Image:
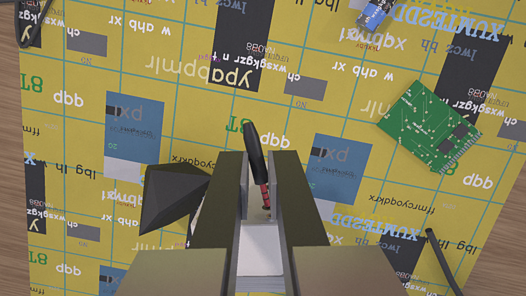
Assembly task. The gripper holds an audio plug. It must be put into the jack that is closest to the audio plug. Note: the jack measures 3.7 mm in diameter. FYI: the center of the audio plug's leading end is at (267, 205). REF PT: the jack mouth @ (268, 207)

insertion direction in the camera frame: [0.06, 0.95, 0.31]

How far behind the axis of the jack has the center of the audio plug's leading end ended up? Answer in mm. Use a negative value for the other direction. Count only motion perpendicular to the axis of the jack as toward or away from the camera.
-3.8
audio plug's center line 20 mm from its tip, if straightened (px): (265, 171)
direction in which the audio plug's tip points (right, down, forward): [0.22, 0.94, 0.26]
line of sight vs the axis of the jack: 62°

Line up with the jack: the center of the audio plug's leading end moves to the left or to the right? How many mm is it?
0.2 mm right
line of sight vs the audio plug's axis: 65°

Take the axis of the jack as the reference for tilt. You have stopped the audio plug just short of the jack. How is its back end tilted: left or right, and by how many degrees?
Left, 10°

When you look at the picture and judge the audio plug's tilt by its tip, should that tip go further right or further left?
The tip should go further left.
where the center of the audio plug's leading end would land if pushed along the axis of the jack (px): (268, 210)
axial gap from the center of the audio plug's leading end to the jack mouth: 2.8 mm
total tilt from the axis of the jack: 10°
